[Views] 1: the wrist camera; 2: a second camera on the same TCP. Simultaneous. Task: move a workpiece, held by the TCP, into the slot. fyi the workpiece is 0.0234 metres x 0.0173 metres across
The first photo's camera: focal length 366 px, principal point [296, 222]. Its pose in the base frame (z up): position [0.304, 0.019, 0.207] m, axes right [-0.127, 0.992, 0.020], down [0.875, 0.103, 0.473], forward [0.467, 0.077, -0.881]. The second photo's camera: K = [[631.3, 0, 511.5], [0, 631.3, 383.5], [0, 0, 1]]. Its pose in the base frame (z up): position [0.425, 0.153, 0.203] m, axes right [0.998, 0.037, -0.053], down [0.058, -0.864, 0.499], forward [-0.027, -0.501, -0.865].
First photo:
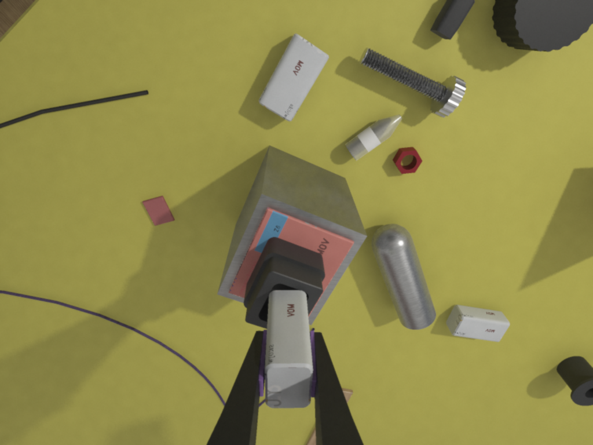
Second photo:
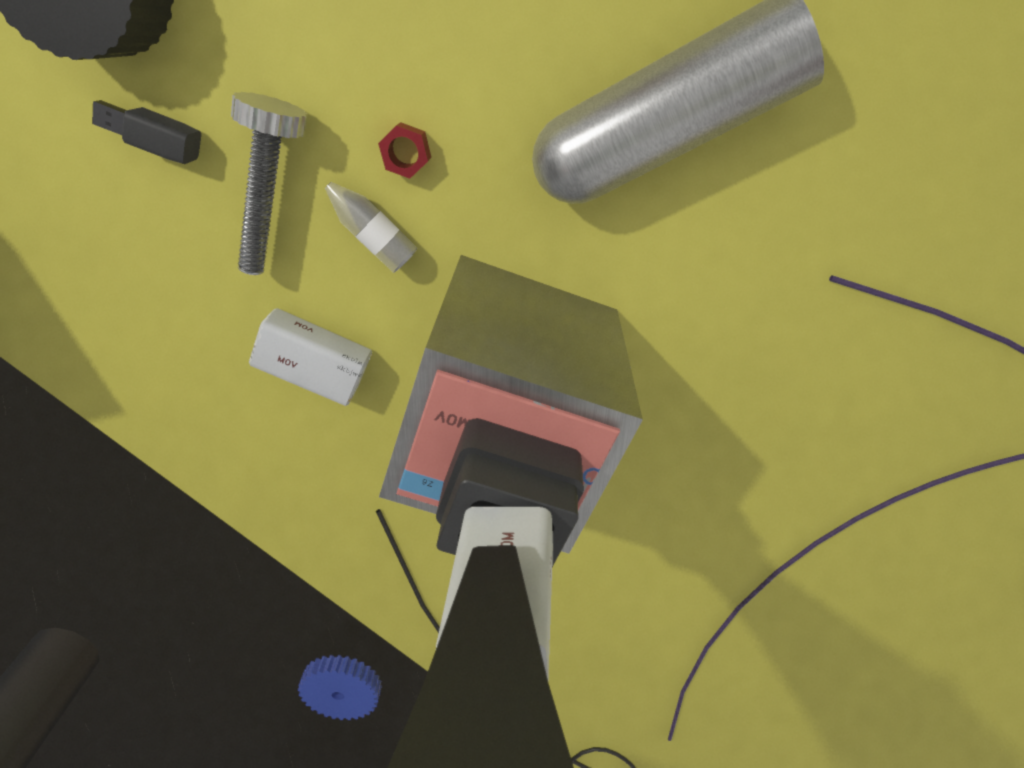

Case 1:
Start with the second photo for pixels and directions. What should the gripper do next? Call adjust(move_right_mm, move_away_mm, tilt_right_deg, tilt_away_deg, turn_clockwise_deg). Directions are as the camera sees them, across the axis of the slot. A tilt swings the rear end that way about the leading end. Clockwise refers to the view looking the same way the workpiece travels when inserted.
adjust(-0.9, 2.1, 2, 0, 23)
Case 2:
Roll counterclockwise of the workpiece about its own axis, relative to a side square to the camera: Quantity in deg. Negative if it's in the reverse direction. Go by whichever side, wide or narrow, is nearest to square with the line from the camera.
9
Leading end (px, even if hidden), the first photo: [287, 309]
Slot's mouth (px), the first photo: [283, 306]
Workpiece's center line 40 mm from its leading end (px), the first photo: [288, 379]
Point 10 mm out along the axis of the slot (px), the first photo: [282, 321]
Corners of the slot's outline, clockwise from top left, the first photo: [275, 281], [311, 294], [290, 329], [256, 318]
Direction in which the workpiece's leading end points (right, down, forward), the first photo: [-0.03, -0.45, 0.89]
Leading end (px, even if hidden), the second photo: [509, 529]
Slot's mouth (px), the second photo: [505, 533]
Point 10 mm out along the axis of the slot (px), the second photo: [503, 560]
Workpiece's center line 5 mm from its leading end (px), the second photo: [507, 542]
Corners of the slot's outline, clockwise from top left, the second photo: [473, 497], [558, 522], [535, 567], [454, 543]
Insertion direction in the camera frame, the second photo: [0.05, -0.50, 0.86]
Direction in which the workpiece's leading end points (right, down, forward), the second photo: [0.08, -0.49, 0.87]
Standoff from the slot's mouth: 0.5 mm
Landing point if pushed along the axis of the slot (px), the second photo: [509, 527]
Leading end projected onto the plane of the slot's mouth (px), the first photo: [287, 308]
